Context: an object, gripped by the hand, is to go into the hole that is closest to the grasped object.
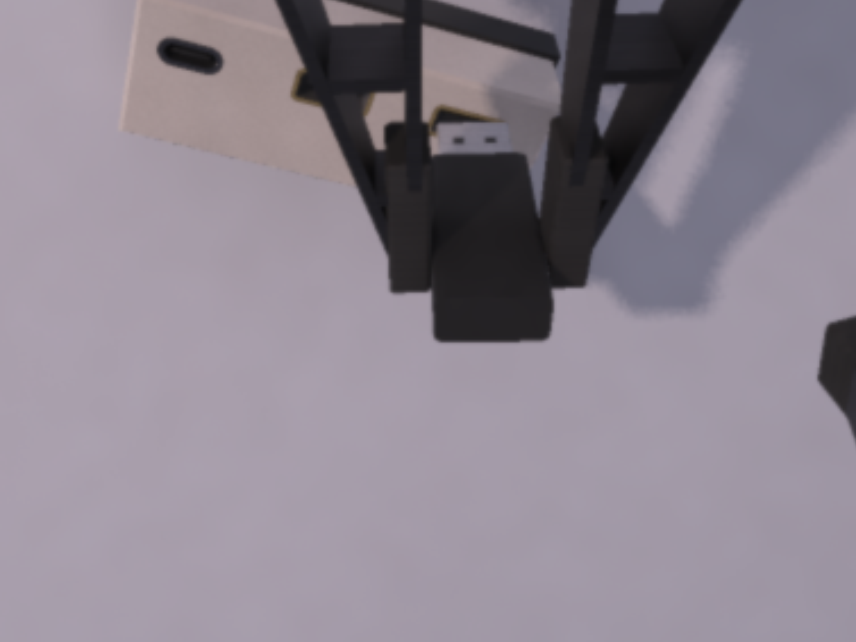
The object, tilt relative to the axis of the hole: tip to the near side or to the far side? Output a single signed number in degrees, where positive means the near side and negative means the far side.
-3
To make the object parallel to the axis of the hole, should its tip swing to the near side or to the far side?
near side
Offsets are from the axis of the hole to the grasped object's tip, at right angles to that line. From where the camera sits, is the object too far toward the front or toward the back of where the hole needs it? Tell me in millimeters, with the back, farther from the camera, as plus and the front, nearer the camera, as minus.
-4.5 mm
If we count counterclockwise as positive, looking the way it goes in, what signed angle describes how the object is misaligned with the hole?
20°
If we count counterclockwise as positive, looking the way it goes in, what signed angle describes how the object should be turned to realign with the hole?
-20°
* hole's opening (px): [467, 128]
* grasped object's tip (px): [472, 133]
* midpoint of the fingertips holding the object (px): [484, 267]
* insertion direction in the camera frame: [0.01, -0.69, 0.72]
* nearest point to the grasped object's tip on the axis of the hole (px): [471, 154]
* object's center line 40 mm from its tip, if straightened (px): [495, 298]
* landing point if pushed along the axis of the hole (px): [468, 107]
